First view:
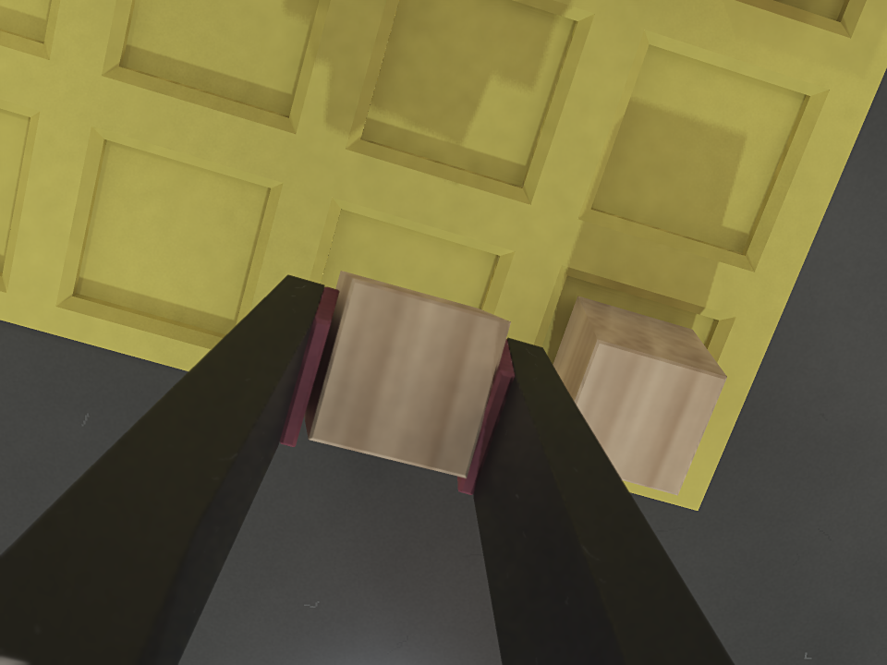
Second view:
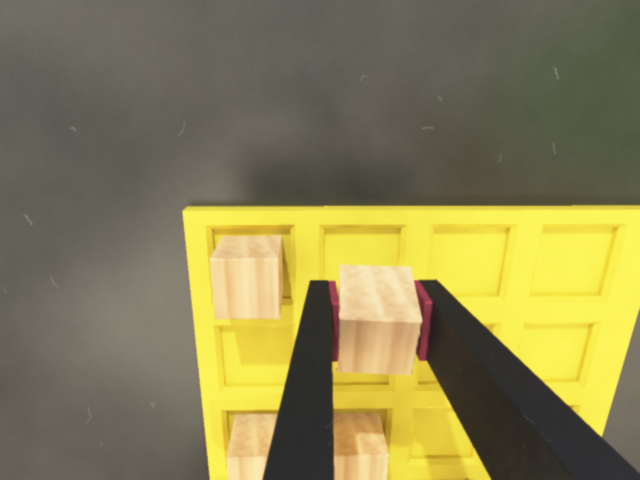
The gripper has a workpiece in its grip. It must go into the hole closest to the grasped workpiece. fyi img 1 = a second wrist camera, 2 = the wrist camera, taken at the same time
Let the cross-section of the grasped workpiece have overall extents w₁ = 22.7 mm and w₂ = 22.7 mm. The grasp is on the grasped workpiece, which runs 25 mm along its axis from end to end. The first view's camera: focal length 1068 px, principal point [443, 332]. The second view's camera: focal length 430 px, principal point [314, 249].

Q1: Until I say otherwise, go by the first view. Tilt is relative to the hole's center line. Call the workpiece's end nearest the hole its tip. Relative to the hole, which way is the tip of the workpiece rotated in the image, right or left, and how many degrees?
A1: Left, 7 degrees

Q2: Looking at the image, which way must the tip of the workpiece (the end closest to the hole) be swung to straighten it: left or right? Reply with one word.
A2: right

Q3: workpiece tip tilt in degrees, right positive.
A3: -7

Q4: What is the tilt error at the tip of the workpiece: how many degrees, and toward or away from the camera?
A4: 14° away from the camera
